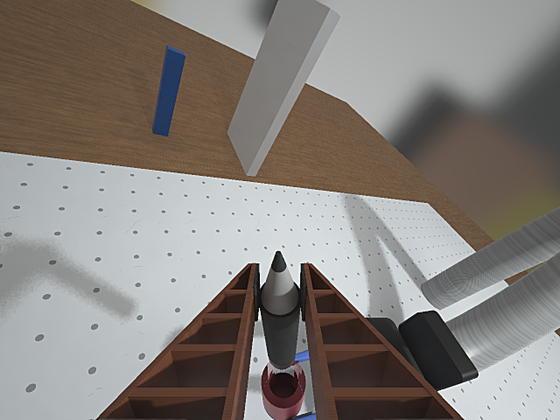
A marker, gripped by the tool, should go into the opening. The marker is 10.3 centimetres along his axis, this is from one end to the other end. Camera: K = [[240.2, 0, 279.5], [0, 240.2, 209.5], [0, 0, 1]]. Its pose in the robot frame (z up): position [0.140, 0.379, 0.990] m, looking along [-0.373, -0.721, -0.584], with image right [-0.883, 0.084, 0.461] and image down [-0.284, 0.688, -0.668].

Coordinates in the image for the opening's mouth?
[283, 380]
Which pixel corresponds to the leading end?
[281, 353]
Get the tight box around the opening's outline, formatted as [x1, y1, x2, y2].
[268, 364, 298, 398]
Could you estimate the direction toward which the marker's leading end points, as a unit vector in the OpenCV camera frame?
[0.02, 0.72, 0.70]
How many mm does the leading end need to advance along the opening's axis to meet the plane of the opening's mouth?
41.9 mm
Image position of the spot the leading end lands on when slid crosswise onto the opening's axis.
[284, 353]
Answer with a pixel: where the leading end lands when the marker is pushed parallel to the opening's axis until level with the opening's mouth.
[280, 380]
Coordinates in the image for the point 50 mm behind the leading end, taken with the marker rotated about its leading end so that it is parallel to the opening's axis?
[283, 307]
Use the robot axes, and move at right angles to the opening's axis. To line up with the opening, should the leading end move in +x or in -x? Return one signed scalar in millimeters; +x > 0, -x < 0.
-1.6
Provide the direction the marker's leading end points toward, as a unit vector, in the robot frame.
[-0.48, -0.01, -0.88]
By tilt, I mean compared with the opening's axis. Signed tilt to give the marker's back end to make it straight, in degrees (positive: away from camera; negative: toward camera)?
+8°
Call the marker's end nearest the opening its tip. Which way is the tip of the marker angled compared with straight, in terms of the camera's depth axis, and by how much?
Away from the camera, 8°
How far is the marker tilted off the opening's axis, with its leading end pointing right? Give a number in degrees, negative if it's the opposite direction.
+1
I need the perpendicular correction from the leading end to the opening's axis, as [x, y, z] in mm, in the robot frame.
[-1.6, 0.2, 0.8]
